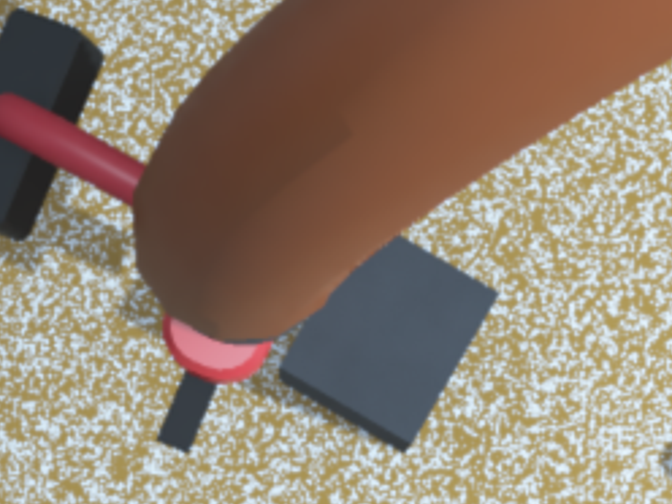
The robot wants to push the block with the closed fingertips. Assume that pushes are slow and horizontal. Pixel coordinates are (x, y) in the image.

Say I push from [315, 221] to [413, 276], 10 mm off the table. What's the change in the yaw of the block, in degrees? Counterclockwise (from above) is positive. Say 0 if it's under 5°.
-33

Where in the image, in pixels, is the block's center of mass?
[386, 338]

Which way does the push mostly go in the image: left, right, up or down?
right
